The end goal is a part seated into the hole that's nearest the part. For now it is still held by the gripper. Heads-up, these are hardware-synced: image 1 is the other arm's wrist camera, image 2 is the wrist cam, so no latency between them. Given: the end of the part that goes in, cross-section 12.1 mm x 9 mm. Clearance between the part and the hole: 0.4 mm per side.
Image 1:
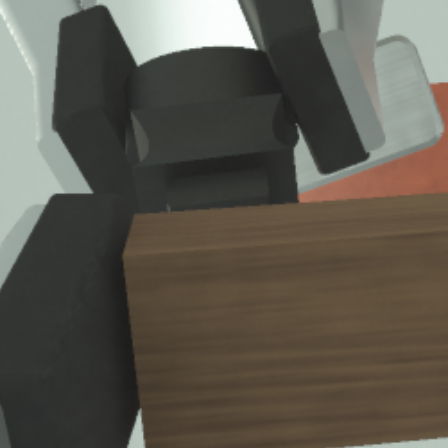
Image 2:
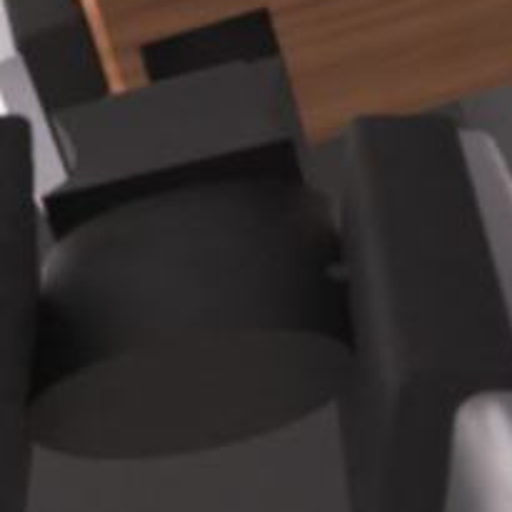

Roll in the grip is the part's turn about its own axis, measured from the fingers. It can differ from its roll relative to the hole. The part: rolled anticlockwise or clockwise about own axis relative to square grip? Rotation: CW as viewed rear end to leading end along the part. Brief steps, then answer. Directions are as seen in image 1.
Across its leading end, its midline runs from x=175, y=236 to x=270, y=224
Square in the fingers, that would run from x=178, y=247 to x=267, y=214
So it's rolled about 16° anticlockwise
=> Anticlockwise

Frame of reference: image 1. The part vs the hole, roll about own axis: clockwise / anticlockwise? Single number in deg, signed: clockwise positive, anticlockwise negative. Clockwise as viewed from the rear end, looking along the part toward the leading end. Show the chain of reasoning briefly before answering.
Across its leading end, its midline runs from x=175, y=236 to x=270, y=224
Matched to the hole, that would run from x=174, y=235 to x=270, y=226
So it's rolled about 3° clockwise
=> +3

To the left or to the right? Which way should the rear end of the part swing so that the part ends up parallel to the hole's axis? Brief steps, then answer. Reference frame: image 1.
Leading end at x=223, y=230
30 mm back along its center line: x=208, y=107
If it were straight, that would be at x=224, y=173
The difference has a component of 15.6 px to the left
At about 7.18 px/mm, that's 15.6 / 7.18 = 2.2 mm
Its rear end leans asin(2.2 / 30) = 4° that way, so its leading end points to the right
=> Right

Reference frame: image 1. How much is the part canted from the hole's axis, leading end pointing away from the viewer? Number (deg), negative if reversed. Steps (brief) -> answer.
Leading end at x=223, y=230
30 mm back along its center line: x=208, y=107
If it were straight, that would be at x=224, y=173
The difference has a component of 69.1 px toward the viewer
At about 6.96 px/mm, that's 69.1 / 6.96 = 9.9 mm
Its rear end leans asin(9.9 / 30) = 19° that way, so its leading end points away from the viewer
=> +19

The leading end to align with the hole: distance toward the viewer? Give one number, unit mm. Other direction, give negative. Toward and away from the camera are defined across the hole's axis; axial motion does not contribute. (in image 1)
-0.8

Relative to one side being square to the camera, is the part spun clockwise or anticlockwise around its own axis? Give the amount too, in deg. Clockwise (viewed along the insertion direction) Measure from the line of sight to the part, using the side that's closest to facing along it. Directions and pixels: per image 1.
Clockwise, 2°

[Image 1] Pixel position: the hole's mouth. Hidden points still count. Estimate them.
x=242, y=286

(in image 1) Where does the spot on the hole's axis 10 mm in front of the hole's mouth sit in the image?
x=242, y=258

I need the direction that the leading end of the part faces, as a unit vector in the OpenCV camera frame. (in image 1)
[0.19, 0.60, -0.78]

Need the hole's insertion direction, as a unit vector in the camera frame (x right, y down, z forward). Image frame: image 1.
[0.15, 0.30, -0.94]

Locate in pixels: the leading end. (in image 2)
x=187, y=121

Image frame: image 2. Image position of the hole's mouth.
x=217, y=75

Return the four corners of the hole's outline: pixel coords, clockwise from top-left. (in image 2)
x=137, y=45, x=267, y=5, x=297, y=104, x=167, y=143

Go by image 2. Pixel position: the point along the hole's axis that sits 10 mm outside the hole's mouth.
x=212, y=88

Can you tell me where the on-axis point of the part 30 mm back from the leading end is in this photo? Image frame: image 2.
x=188, y=320

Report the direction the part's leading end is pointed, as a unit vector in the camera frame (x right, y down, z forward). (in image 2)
[0.04, -0.53, 0.85]

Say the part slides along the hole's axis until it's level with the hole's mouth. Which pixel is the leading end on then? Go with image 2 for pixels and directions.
x=199, y=91

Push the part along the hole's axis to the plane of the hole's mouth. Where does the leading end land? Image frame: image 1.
x=221, y=278

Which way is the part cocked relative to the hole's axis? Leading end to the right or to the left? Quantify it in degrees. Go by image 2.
Left, 4°

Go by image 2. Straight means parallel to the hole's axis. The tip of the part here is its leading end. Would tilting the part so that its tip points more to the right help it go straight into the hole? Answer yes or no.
yes

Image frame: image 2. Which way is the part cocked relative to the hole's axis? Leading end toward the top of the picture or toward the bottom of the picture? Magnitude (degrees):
Up, 19°

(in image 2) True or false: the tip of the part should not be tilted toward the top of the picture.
True
